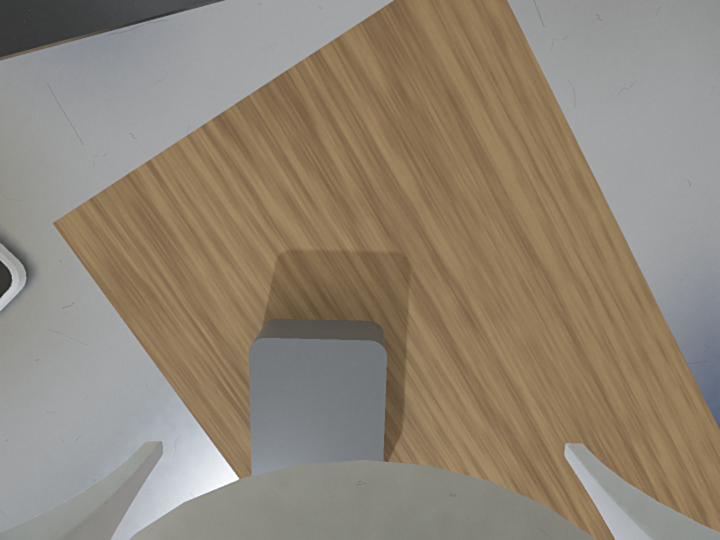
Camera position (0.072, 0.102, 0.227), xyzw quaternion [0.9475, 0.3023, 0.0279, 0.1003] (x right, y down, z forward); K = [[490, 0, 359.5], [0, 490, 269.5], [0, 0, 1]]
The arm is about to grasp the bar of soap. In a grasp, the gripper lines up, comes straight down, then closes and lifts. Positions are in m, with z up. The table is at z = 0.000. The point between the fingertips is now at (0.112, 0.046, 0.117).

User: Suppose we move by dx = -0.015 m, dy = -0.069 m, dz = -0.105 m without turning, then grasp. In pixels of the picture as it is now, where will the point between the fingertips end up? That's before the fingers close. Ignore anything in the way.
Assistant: (253, 414)

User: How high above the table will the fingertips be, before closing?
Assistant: 0.012 m

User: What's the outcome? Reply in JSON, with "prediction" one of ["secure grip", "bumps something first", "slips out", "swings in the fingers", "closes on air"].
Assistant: {"prediction": "bumps something first"}

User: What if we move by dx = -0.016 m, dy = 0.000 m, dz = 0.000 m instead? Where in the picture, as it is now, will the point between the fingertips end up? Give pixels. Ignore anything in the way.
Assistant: (309, 413)

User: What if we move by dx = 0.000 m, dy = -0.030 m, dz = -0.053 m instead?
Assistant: (315, 427)

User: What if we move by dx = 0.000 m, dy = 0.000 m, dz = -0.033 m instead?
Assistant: (363, 389)
